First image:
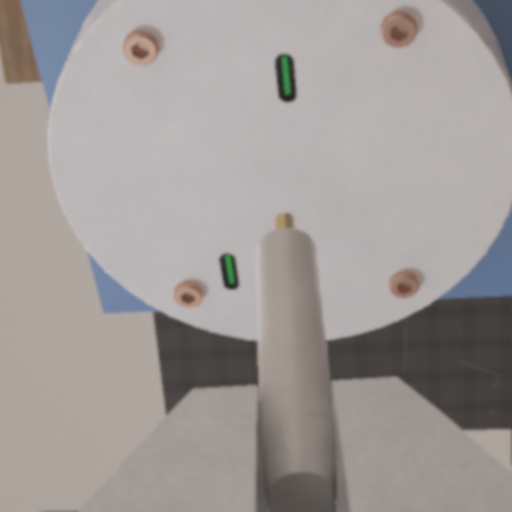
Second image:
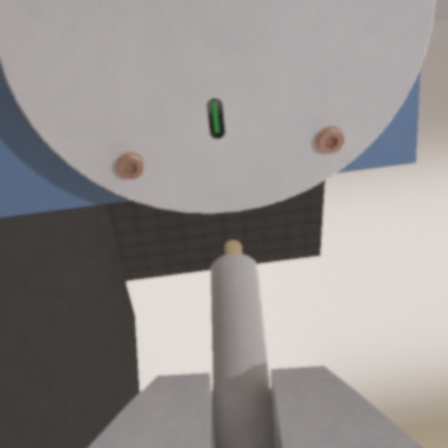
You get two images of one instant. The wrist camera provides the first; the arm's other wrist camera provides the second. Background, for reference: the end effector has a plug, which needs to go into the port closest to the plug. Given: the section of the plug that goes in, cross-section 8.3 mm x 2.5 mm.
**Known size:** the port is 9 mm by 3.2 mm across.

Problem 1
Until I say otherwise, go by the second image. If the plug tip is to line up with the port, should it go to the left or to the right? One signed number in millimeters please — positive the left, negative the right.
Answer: -1
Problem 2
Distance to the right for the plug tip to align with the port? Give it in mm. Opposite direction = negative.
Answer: 1
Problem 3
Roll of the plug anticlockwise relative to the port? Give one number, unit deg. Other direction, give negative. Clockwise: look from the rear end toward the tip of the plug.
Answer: -2
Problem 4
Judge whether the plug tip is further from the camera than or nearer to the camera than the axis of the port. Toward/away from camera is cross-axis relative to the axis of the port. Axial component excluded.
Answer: Further
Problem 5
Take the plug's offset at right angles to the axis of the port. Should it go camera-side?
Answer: Yes.
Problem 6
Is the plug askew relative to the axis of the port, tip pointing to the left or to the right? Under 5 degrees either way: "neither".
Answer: neither
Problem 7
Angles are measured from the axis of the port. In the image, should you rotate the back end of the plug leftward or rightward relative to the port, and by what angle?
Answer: Rightward, 4°
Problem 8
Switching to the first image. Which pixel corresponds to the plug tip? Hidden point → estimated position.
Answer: (285, 238)
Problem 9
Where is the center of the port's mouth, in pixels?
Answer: (285, 78)
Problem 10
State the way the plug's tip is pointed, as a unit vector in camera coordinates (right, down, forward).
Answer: [-0.02, -0.58, 0.81]
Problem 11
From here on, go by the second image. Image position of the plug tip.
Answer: (233, 261)
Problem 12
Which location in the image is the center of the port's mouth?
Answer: (216, 118)
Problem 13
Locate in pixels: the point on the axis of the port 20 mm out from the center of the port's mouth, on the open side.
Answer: (225, 169)
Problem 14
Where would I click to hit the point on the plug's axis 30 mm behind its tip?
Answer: (243, 414)
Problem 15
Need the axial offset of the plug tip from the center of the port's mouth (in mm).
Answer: 44 mm
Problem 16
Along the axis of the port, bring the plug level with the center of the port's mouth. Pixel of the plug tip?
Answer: (210, 129)
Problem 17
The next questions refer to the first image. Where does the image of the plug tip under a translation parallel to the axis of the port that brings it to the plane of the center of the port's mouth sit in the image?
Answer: (293, 66)
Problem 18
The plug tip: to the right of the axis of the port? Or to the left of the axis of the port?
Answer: Right
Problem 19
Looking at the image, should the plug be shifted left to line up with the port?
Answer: Yes
